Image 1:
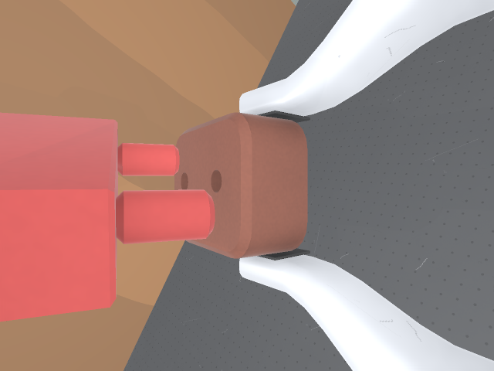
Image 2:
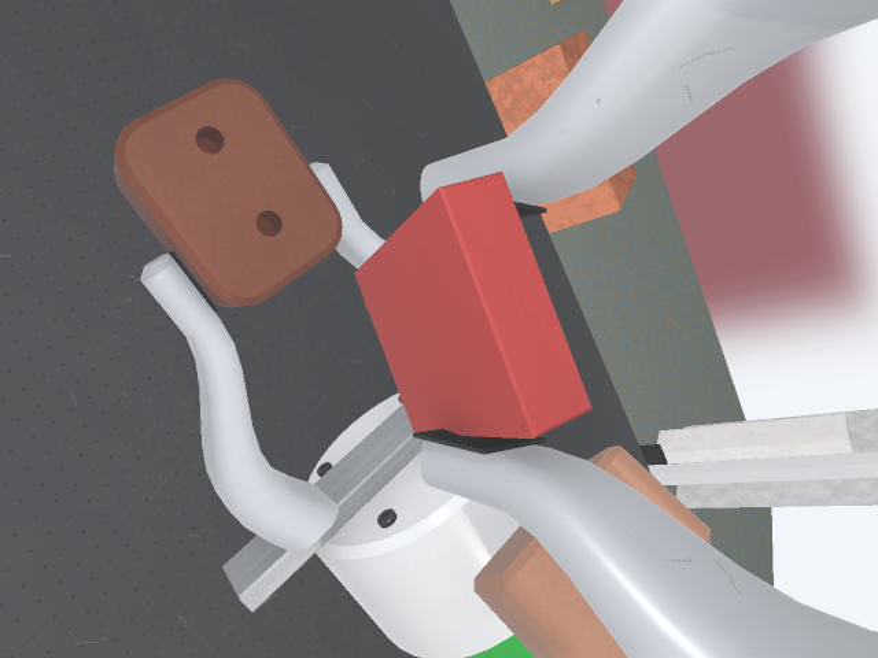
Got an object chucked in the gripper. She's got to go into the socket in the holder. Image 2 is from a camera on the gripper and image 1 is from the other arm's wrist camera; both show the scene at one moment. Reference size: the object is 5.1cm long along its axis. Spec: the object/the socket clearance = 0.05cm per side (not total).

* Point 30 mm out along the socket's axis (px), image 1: (71, 180)
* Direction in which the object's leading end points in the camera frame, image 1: [0.93, -0.01, 0.36]
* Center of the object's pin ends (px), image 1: (190, 181)

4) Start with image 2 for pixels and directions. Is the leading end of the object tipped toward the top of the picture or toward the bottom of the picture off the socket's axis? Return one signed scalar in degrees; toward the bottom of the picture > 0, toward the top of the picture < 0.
11

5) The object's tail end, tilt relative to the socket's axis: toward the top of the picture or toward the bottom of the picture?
Up
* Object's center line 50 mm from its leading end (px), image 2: (516, 301)
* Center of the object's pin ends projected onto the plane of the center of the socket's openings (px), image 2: (354, 346)
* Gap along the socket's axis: 20.9 mm

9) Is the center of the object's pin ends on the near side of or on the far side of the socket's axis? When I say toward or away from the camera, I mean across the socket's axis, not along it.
Far side
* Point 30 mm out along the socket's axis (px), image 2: (276, 144)
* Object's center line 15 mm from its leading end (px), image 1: (47, 181)
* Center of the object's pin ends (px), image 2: (392, 350)
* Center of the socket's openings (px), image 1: (198, 181)

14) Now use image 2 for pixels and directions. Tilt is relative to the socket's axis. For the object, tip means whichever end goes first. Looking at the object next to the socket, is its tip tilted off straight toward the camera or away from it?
Its tip is tilted off away from the camera.

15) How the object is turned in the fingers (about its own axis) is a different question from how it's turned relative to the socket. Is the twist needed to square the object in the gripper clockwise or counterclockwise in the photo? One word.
clockwise

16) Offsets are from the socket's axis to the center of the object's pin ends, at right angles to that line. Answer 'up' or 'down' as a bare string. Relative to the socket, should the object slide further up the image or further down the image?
up
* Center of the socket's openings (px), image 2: (240, 182)

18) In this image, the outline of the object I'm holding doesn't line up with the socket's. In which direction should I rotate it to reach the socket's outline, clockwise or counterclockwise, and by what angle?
Counterclockwise, 19°.

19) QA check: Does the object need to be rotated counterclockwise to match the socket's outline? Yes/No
Yes
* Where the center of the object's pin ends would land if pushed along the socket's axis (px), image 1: (314, 182)

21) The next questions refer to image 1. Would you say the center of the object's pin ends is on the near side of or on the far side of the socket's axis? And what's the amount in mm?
Near side, 42.9 mm

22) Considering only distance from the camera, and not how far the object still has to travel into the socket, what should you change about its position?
Move it farther from the camera
